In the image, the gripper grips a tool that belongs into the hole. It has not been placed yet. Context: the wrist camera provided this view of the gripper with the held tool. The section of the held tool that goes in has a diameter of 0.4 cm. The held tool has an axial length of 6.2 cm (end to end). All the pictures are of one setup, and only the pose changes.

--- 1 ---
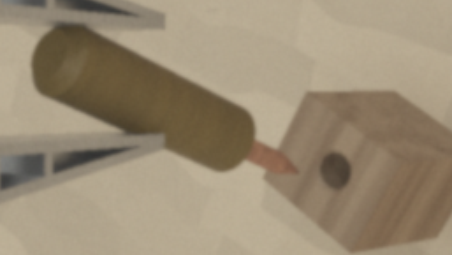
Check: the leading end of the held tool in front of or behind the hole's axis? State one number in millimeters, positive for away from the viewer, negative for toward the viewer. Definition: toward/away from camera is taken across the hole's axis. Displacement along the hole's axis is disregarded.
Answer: 2
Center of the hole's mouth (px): [333, 170]
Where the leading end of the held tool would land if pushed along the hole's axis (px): [323, 169]
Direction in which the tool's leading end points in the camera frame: [0.71, 0.32, 0.63]
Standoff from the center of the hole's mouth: 8 mm

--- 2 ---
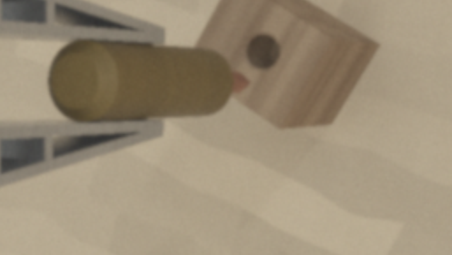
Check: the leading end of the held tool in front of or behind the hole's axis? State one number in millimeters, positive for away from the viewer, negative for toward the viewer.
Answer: 0
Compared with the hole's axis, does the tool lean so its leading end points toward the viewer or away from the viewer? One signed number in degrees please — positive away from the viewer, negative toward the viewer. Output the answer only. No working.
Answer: 0
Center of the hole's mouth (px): [261, 51]
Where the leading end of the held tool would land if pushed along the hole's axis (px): [258, 82]
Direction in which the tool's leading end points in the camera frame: [0.53, -0.01, 0.85]
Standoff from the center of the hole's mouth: 5 mm

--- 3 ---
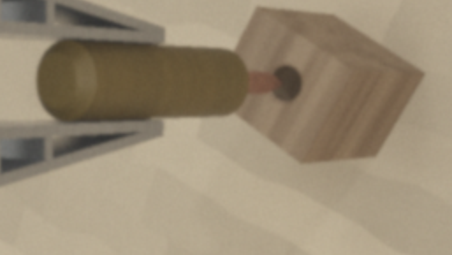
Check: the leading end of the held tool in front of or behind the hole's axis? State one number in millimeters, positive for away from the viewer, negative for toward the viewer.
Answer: 0
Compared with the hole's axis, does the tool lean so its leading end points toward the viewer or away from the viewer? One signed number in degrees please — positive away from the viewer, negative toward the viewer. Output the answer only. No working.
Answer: 0
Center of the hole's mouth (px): [284, 83]
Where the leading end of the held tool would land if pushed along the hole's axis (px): [284, 83]
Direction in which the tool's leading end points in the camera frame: [0.66, -0.01, 0.75]
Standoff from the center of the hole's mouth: 1 mm

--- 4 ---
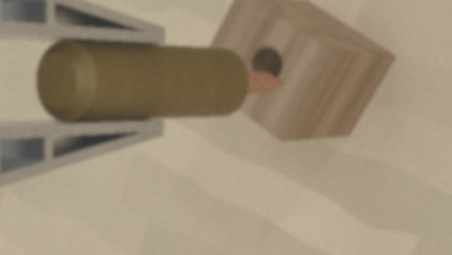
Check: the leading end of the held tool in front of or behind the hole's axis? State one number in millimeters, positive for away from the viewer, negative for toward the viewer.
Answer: -8
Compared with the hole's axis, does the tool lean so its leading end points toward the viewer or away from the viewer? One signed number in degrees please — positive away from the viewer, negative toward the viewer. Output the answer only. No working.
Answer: -3
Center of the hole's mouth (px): [264, 64]
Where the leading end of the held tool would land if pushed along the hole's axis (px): [299, 83]
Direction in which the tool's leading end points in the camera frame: [0.66, -0.01, 0.75]
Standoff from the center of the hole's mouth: 7 mm

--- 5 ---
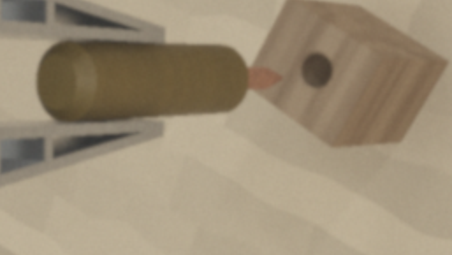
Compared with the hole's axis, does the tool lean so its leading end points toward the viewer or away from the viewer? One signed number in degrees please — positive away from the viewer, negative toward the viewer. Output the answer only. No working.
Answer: 0
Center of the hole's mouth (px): [314, 70]
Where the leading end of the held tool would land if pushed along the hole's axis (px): [314, 78]
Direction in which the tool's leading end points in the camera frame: [0.66, -0.03, 0.75]
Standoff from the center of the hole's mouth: 12 mm

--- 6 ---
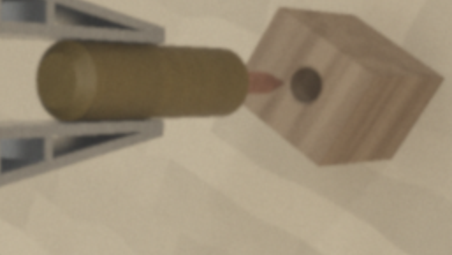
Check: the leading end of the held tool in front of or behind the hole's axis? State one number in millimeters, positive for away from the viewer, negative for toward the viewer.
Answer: 3
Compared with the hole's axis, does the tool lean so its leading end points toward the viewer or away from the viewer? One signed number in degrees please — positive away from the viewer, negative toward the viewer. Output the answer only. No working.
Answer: 0
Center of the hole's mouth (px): [304, 85]
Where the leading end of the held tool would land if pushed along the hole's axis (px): [290, 83]
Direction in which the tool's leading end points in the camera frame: [0.66, -0.01, 0.75]
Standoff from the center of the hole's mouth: 3 mm

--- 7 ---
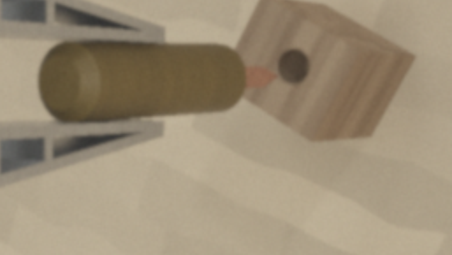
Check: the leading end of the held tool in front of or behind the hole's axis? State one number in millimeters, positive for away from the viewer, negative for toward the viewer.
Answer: -3
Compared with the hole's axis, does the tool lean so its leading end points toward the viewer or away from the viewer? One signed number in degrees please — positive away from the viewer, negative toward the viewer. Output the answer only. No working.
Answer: -3
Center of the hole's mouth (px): [291, 66]
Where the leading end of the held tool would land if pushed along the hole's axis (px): [303, 77]
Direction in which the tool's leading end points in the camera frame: [0.64, -0.03, 0.77]
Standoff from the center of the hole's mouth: 12 mm

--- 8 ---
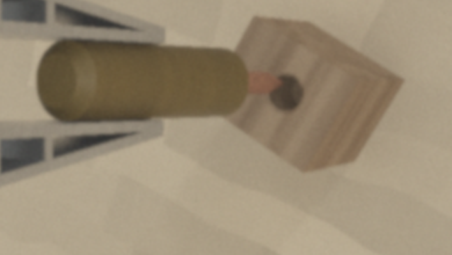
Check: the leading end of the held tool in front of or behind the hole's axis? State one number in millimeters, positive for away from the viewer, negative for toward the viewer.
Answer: 0
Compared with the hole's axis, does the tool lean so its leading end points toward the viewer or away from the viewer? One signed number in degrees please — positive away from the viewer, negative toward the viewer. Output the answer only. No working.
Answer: -9
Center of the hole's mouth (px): [284, 92]
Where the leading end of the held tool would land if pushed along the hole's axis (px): [285, 83]
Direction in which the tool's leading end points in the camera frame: [0.66, -0.01, 0.75]
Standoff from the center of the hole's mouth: 2 mm
